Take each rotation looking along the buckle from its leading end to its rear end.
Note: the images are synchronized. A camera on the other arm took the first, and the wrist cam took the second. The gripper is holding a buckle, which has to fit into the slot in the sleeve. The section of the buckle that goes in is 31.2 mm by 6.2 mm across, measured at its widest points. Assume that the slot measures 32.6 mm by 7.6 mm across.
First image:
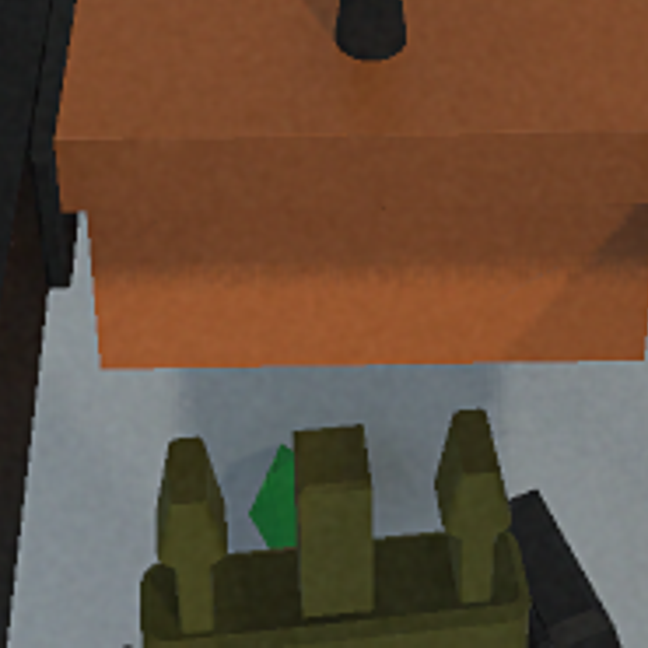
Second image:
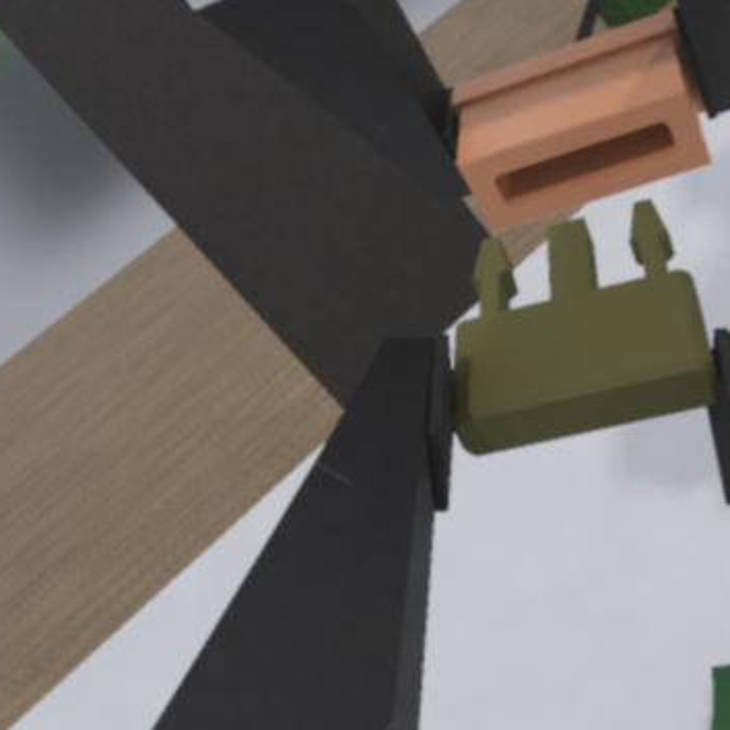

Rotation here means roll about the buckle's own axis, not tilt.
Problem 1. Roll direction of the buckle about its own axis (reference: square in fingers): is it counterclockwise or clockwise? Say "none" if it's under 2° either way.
Clockwise
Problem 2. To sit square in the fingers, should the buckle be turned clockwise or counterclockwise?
Counterclockwise
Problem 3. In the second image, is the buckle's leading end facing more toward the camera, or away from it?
Away
